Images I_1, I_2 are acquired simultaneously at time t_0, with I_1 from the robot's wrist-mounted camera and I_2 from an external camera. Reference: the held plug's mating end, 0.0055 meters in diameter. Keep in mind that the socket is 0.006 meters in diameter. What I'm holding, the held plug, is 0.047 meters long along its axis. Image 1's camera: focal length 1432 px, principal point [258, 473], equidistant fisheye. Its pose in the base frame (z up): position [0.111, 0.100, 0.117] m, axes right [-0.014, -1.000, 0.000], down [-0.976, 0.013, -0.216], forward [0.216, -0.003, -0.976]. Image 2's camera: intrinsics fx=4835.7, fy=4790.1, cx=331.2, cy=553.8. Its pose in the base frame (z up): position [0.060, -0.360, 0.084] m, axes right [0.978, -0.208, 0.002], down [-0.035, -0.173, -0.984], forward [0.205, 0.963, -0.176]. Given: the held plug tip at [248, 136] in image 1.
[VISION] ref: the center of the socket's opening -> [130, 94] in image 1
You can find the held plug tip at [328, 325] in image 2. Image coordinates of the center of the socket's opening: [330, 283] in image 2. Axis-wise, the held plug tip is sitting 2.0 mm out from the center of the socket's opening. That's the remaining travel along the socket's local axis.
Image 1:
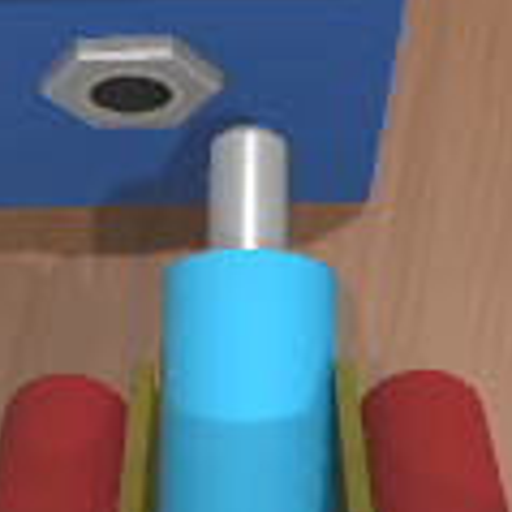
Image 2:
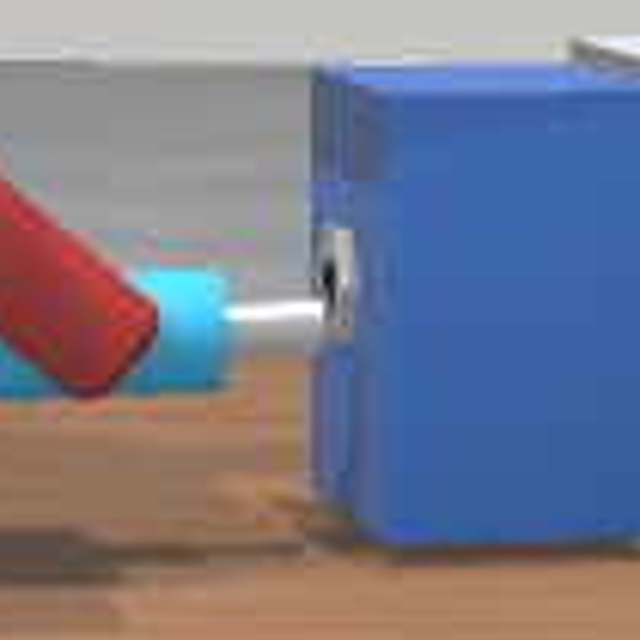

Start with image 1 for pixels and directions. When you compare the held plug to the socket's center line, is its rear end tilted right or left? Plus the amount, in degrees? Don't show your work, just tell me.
left, 1 degree
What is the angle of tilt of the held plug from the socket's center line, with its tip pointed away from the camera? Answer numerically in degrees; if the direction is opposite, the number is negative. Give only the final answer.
-1
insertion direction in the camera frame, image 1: [-0.01, -0.98, 0.22]
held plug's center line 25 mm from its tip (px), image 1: [244, 473]
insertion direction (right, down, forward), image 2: [0.98, -0.03, 0.20]
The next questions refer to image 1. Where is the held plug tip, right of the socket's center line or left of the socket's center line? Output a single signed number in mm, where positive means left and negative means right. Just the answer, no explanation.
-8.5
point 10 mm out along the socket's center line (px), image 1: [128, 223]
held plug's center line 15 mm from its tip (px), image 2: [176, 332]
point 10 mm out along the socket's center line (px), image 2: [231, 285]
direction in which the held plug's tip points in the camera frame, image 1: [0.01, -0.98, 0.19]
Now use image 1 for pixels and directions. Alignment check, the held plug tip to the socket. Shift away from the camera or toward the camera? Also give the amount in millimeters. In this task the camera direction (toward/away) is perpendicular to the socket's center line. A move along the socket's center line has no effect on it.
toward, 2.8 mm
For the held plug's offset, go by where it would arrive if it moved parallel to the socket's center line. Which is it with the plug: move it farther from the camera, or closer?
Move it closer to the camera, 2.8 mm.
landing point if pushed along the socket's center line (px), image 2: [347, 324]
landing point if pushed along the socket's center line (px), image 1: [247, 112]
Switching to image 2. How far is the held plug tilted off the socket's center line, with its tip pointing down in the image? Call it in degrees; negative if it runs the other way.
-1
